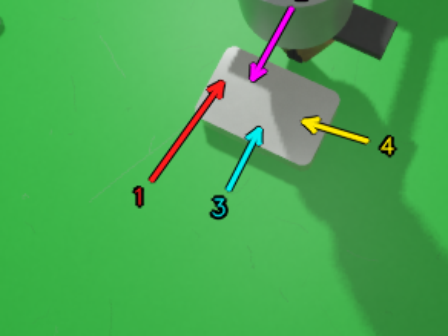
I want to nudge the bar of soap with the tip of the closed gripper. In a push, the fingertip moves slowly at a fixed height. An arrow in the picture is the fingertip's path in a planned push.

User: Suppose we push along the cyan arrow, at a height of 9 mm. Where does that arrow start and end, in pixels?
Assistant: From [228, 188] to [259, 129]

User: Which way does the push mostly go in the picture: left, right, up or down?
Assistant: up

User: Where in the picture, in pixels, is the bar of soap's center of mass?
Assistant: [268, 109]

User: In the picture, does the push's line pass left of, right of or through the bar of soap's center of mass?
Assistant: Through it

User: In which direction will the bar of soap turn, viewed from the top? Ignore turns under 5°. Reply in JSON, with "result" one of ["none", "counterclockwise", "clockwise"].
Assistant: {"result": "none"}
